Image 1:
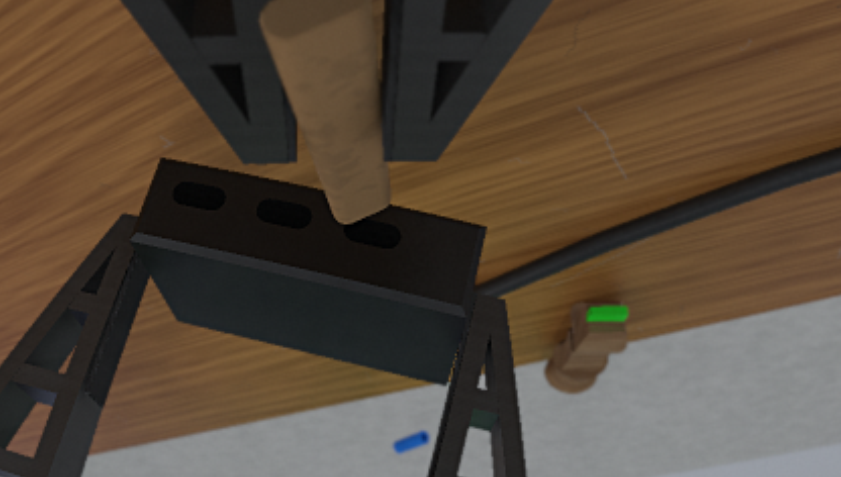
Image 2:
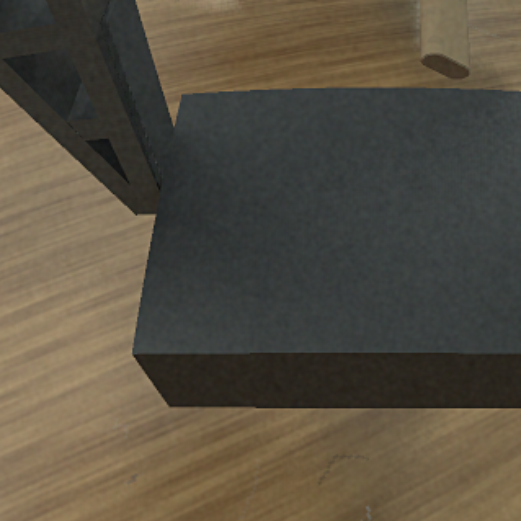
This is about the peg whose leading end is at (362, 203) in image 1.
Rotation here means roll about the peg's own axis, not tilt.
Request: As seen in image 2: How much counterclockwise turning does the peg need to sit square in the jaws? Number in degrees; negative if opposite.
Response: 23
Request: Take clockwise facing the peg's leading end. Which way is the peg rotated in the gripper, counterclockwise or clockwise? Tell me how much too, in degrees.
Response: 23 degrees clockwise
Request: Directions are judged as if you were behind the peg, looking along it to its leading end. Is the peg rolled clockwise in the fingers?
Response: no
